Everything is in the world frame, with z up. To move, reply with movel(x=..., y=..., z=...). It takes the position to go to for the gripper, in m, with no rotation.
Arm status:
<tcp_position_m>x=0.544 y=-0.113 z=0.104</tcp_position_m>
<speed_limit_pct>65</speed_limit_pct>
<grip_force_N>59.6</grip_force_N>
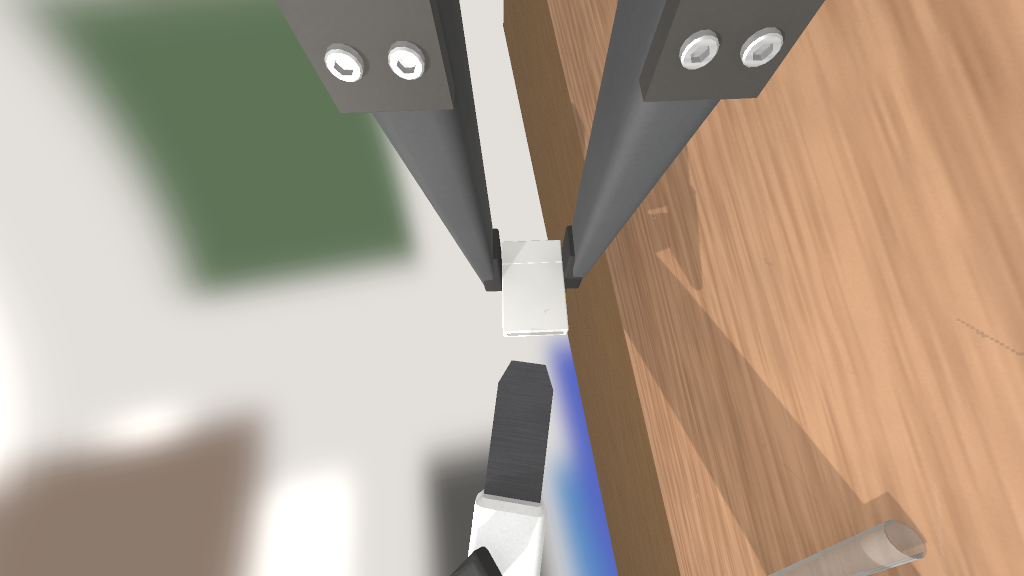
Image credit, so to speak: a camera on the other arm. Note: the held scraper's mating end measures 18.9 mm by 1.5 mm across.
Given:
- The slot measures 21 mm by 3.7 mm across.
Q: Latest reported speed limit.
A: 65%
